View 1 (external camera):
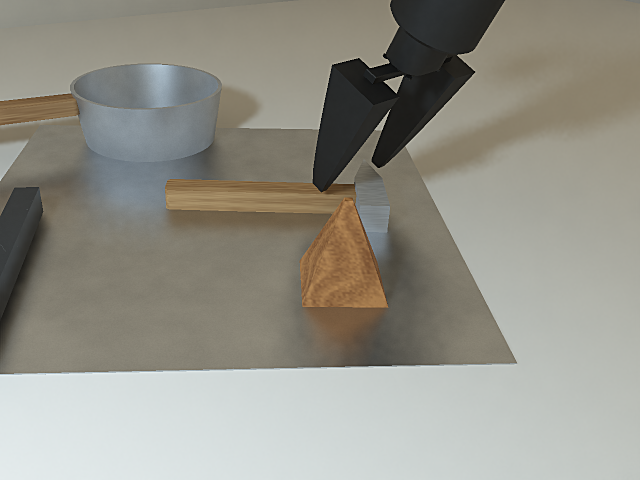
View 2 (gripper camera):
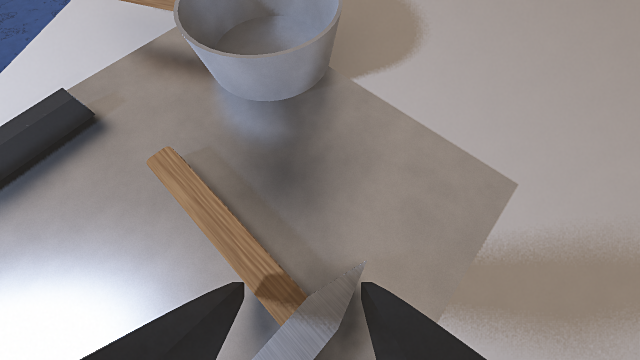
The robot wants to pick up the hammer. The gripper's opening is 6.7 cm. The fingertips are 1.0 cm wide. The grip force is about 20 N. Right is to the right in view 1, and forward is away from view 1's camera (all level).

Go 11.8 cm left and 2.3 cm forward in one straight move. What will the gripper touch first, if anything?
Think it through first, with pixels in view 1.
Path of the gripper's tip: [349, 175] to [210, 157]
Height above the table: 2.4 cm to 2.4 cm
After 0.6 cm, a finger hits the hammer at [371, 166].
Answer: The hammer
